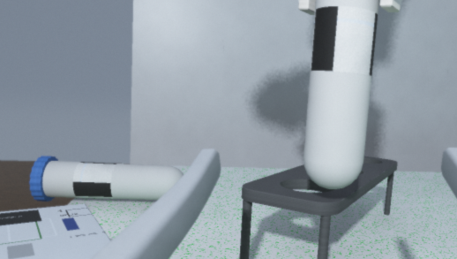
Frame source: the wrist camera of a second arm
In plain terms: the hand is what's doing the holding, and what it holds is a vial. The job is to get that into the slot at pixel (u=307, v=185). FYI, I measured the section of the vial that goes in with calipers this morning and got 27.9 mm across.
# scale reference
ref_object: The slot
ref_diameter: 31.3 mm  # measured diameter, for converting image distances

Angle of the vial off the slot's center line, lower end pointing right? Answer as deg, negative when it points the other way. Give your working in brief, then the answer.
Lower end at (330, 187)
50 mm back along its center line: (340, 79)
If it were straight, that would be at (340, 79)
The difference has a component of 0.1 px right
At about 2.21 px/mm, that's 0.1 / 2.21 = 0.0 mm
Its back end leans asin(0.0 / 50) = 0° that way
Final answer: 0
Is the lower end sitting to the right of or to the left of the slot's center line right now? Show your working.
Lower end at (330, 187), slot at (307, 185)
Gap along the axis ≈ 7.5 mm
Pushed straight in, it lands at (329, 203)
Its miss has a component of 22.8 px right
Scale that way ≈ 1.94 px/mm
Offset = 22.8 / 1.94 = 11.8 mm
Final answer: Right
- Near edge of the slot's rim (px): (306, 192)
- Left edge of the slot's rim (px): (280, 183)
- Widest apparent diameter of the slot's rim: 56 px
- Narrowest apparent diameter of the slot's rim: 13 px
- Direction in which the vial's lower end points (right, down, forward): [-0.08, 0.99, 0.13]
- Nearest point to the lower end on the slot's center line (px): (309, 172)
